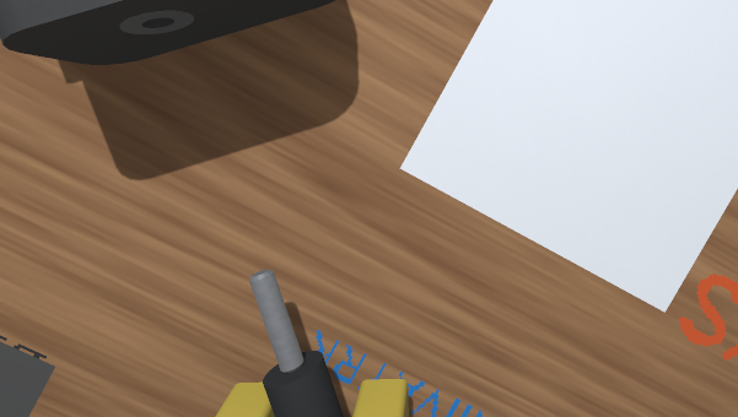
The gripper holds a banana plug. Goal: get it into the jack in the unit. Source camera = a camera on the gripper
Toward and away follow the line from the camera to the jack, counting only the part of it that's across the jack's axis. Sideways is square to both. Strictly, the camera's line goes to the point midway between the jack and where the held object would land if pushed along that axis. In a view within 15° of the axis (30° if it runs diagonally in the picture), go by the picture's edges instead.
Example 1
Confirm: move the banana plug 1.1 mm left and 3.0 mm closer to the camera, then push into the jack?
No. Tilt the banana plug's back end 2° closer to the camera, pivoting on its tip. Then make that move, and slide it straight in.
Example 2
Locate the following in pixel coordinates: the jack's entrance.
x=158, y=22
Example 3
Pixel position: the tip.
x=260, y=272
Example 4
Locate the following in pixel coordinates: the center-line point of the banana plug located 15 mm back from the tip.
x=288, y=352
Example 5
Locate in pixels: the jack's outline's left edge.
x=141, y=25
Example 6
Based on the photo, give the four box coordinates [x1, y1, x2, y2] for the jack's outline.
[141, 17, 174, 28]
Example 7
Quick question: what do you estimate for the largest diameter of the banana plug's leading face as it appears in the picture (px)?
18
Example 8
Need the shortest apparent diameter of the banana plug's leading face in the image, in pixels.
3
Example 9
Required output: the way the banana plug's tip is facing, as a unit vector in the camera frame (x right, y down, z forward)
[-0.26, -0.96, -0.13]
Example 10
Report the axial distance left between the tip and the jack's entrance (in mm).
42.6
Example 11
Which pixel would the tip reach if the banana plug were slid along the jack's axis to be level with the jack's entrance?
x=168, y=27
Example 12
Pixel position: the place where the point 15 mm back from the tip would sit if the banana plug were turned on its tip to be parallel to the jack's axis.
x=290, y=352
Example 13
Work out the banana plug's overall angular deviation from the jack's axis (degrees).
3
